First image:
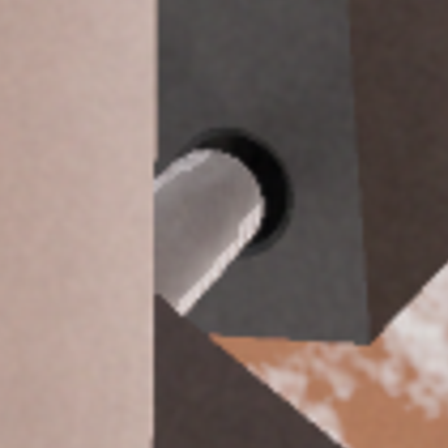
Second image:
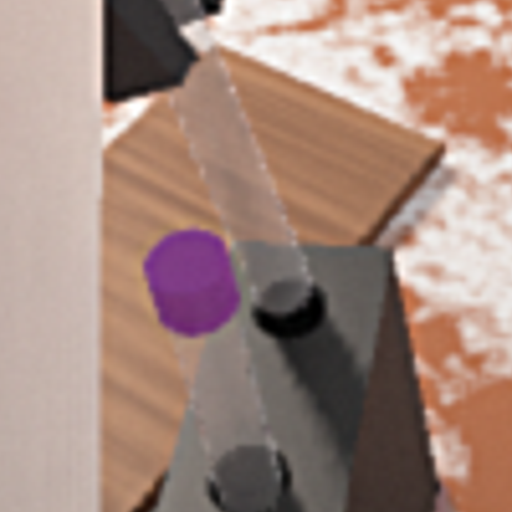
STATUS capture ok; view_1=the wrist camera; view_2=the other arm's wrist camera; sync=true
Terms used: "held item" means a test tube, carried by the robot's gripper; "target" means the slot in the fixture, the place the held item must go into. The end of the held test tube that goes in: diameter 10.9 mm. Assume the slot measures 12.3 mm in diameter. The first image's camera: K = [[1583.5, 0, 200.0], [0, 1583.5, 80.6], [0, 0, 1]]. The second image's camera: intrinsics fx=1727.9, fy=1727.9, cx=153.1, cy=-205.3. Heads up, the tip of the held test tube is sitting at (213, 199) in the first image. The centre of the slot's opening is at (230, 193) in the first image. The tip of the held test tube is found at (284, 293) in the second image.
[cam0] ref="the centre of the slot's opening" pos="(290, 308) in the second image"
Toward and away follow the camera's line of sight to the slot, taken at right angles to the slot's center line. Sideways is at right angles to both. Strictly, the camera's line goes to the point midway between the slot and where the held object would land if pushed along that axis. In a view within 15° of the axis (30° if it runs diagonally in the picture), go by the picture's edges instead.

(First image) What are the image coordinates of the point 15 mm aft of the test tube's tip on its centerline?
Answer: (169, 242)
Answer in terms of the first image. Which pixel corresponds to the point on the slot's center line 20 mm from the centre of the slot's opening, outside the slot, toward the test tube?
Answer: (147, 244)
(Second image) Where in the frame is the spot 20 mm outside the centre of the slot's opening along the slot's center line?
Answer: (271, 231)
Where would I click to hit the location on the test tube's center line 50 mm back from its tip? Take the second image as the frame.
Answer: (197, 83)
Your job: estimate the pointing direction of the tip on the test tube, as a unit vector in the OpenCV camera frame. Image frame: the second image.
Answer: [0.33, 0.83, 0.44]
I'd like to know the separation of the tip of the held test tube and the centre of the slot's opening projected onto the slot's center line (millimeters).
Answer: 4.7 mm
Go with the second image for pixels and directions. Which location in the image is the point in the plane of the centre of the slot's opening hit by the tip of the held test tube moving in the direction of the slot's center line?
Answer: (289, 310)
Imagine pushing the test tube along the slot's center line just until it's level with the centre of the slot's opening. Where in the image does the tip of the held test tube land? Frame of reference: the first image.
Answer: (230, 188)
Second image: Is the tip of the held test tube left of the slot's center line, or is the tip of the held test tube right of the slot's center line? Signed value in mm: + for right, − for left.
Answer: -0.3
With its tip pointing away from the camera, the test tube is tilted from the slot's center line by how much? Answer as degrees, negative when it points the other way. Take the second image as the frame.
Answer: -4
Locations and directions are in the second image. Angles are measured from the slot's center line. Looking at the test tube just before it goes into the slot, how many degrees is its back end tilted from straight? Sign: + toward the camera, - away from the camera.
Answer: -4°
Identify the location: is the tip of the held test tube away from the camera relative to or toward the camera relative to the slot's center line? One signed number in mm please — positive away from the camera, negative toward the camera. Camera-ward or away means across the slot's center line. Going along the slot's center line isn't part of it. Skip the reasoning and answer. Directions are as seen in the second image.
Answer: -0.4
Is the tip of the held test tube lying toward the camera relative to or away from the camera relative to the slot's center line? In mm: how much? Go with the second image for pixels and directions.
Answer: Toward, 0.4 mm
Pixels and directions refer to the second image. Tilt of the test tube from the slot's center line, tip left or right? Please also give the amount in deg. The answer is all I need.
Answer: Right, 7°
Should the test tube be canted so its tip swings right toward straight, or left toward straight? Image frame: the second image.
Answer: Left
